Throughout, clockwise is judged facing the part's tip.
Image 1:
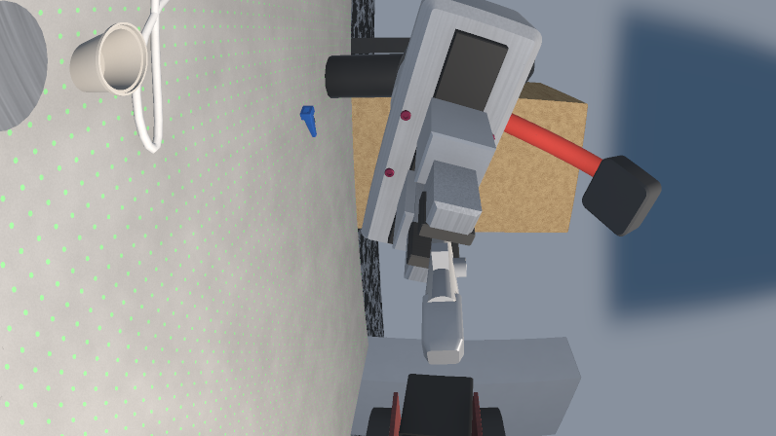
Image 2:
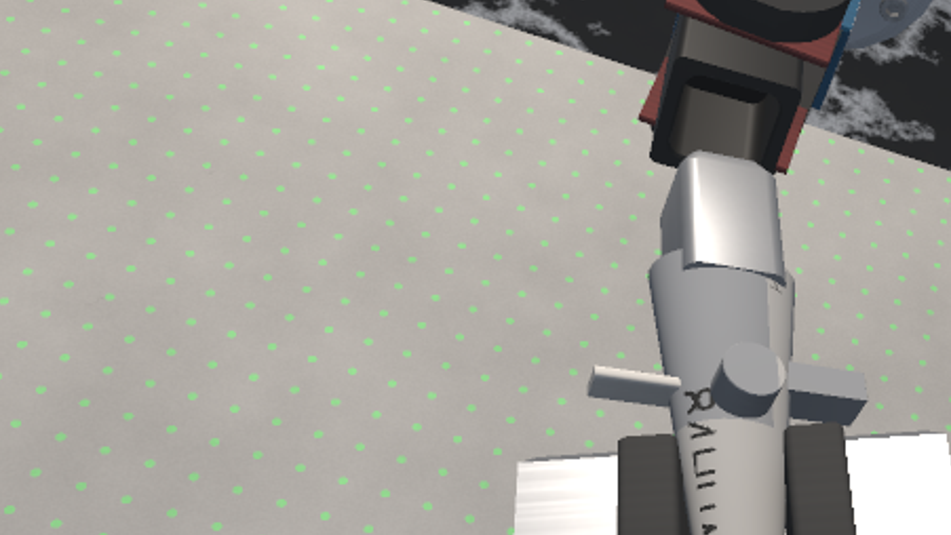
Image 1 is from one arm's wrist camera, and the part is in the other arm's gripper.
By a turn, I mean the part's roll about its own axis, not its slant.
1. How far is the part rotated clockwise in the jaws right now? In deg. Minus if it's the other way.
-20
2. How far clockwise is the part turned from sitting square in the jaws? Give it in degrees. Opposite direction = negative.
-20
